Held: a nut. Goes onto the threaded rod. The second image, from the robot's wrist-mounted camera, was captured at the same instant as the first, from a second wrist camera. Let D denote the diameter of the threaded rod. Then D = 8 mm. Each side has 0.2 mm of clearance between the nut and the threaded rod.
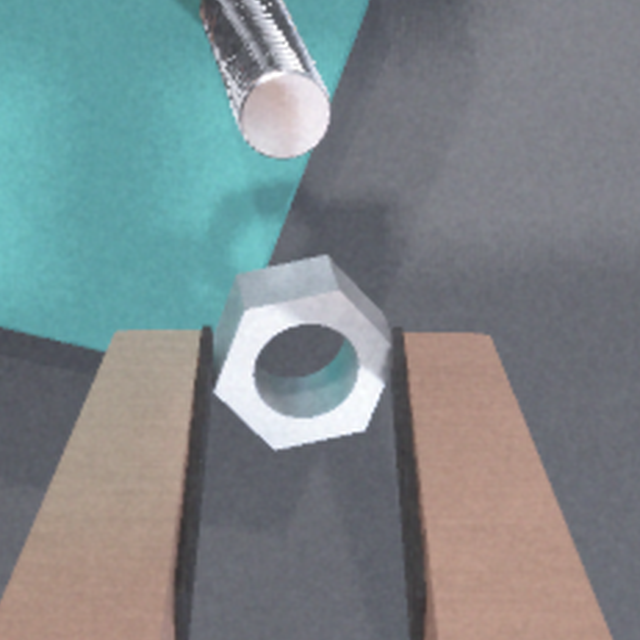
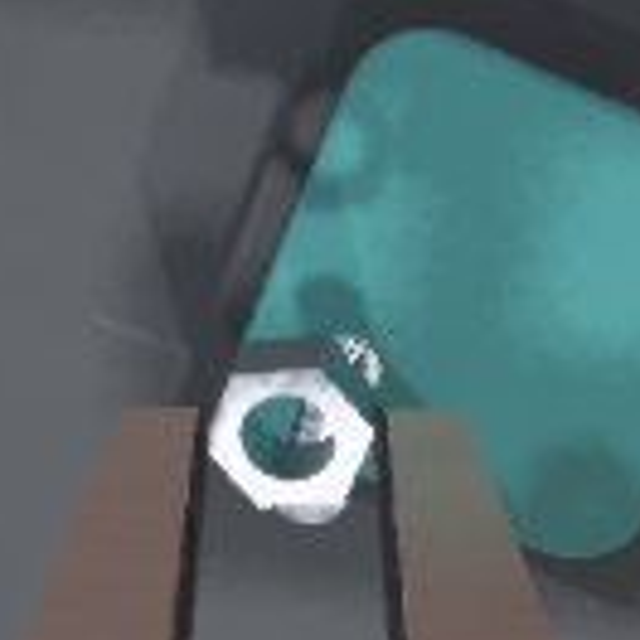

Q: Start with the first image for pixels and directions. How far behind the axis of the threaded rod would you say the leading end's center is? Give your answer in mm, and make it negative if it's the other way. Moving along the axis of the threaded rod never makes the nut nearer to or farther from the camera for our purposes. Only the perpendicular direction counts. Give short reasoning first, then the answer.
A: The first image: leading end at [295, 332], threaded rod at [285, 116]
The second image: leading end at [299, 400], threaded rod at [307, 492]
Let g be the gap along the axis, d the offset away from the first image's camera, and s the offset to the right in the first image
s ≈ -5.4 mm
In the first image it looks 16.3 mm out along the axis: 0.4 g + 0.92 d + 0.04 s = 16.3
In the second image it looks -7.4 mm out along the axis: 0.53 g - 0.71 d + 0.47 s = -7.4
Solving: g = 9.4 mm, d = 13.9 mm
Final answer: 13.9
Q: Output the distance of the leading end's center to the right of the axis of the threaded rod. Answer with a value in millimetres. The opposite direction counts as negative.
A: -5.4
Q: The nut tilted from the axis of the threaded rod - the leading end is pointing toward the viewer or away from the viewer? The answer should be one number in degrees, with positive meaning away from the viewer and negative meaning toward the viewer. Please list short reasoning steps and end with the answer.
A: Leading end at [295, 332]
10 mm back along its center line: [311, 391]
If it were straight, that would be at [315, 393]
The difference has a component of 3.5 px toward the viewer
At about 11.01 px/mm, that's 3.5 / 11.01 = 0.3 mm
Its tail end leans asin(0.3 / 10) = 2° that way, so its leading end points away from the viewer
Final answer: 2
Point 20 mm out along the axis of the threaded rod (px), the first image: [328, 219]
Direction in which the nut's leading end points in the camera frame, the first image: [-0.13, -0.50, 0.86]
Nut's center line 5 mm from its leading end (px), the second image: [290, 428]
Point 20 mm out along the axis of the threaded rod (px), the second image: [269, 606]
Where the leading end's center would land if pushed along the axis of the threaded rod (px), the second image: [316, 354]
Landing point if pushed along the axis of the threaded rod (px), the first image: [277, 279]
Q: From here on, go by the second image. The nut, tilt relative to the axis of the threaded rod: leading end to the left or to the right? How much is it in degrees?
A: Left, 2°
